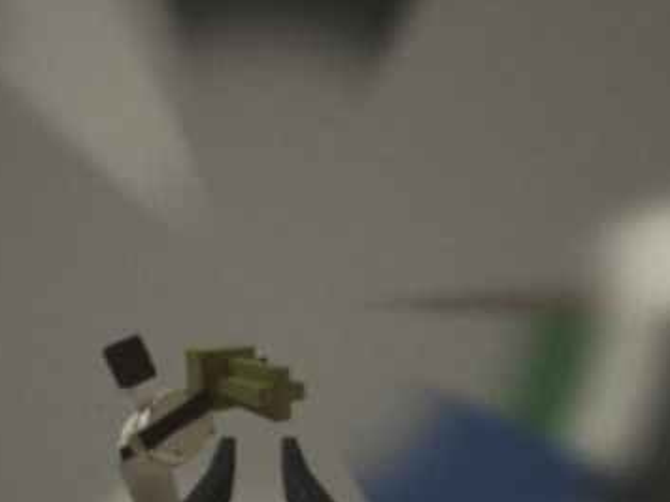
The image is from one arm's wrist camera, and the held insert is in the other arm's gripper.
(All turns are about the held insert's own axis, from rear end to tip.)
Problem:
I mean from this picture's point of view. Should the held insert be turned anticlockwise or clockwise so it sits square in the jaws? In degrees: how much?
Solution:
anticlockwise, 16.4 deg

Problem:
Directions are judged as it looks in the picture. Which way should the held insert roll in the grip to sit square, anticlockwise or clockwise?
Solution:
anticlockwise

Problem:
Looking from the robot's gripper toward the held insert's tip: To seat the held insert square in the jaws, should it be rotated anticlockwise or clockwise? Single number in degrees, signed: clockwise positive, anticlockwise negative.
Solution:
16.4

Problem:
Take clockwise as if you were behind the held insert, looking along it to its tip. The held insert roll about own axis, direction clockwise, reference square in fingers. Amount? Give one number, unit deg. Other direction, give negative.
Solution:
-16.4
